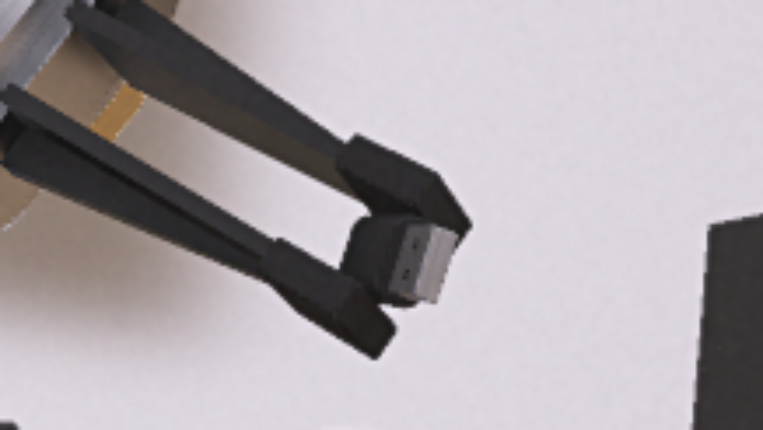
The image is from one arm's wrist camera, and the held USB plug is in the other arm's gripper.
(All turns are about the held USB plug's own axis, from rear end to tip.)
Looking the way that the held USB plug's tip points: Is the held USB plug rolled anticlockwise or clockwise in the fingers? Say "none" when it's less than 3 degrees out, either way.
Clockwise

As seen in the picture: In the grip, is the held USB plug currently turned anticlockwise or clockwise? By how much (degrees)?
Anticlockwise, 19 degrees
